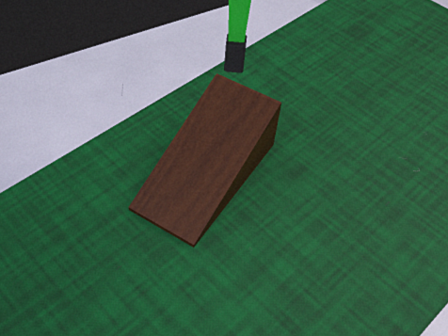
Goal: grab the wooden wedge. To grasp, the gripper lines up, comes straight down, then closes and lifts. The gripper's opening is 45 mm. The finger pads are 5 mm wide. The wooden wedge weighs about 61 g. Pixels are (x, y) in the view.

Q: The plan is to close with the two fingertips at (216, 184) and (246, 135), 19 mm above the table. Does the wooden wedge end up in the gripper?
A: No.
